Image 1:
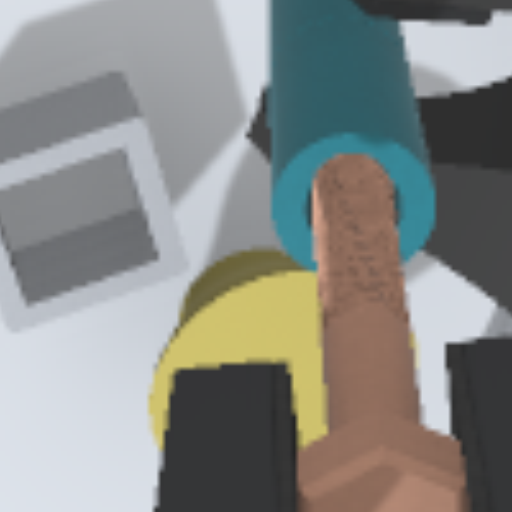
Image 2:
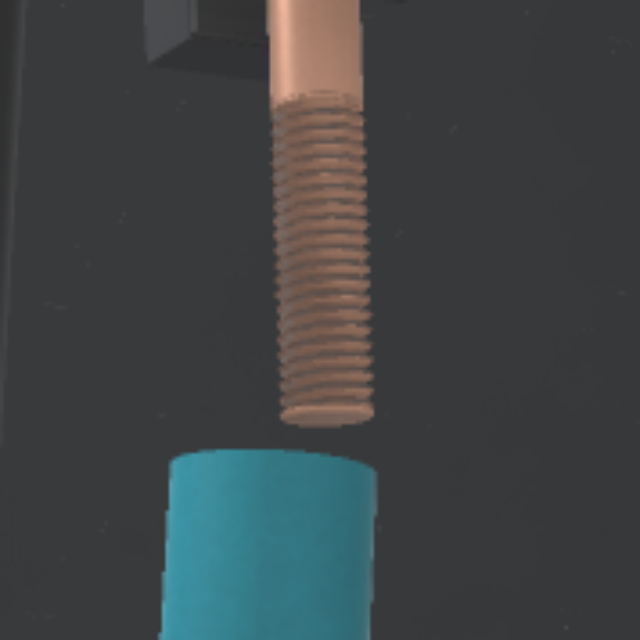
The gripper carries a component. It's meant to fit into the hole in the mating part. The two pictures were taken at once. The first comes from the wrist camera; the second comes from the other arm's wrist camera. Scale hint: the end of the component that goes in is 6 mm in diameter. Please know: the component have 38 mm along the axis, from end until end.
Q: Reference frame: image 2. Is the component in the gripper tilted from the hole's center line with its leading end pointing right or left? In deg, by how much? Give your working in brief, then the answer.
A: Leading end at [327, 418]
20 mm back along its center line: [317, 107]
If it were straight, that would be at [341, 111]
The difference has a component of 24.4 px left
At about 15.83 px/mm, that's 24.4 / 15.83 = 1.5 mm
Its tail end leans asin(1.5 / 20) = 4° that way, so its leading end points right
So: 4° right

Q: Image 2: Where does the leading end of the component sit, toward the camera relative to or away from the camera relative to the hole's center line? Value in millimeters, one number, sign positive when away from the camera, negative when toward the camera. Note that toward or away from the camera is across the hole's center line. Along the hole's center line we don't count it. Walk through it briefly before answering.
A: Image 2: leading end at [327, 418], hole at [273, 469]
Image 1: leading end at [351, 185], hole at [353, 208]
Let g be the gap along the axis, d the offset away from image 2's camera, and s the offset to the right in image 2
s ≈ 3.2 mm
In image 2 it looks 3.3 mm out along the axis: 0.98 g - 0.19 d = 3.3
In image 1 it looks 0.0 mm across the axis (right is positive): -0.84 d + 0.53 s = 0.0
Solving: g = 3.8 mm, d = 2.0 mm
So: +2.0
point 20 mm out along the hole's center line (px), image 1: [368, 342]
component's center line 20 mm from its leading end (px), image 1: [367, 345]
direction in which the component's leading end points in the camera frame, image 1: [-0.01, -0.47, 0.88]
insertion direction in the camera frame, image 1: [0.00, -0.39, 0.92]
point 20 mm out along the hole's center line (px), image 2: [288, 156]
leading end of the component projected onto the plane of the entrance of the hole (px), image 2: [324, 478]
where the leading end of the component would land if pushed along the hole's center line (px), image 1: [348, 164]

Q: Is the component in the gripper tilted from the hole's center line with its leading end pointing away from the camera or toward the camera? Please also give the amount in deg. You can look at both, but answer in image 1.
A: 5° toward
